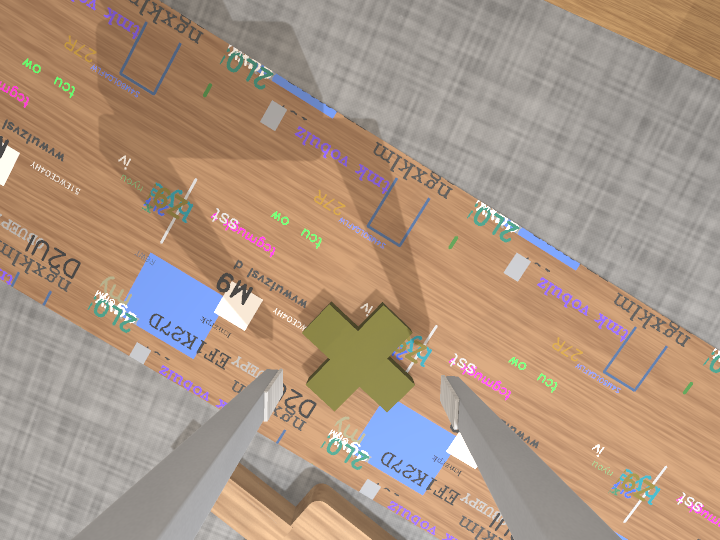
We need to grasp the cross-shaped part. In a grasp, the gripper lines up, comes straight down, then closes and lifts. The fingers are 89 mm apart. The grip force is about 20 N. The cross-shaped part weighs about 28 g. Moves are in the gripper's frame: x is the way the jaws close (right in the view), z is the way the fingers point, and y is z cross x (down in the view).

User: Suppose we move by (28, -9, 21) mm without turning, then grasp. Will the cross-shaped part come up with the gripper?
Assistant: No

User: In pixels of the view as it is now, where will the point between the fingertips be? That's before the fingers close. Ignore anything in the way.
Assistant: (406, 356)

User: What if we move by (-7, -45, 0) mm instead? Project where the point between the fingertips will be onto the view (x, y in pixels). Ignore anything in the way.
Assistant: (350, 306)

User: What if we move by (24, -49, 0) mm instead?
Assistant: (407, 300)
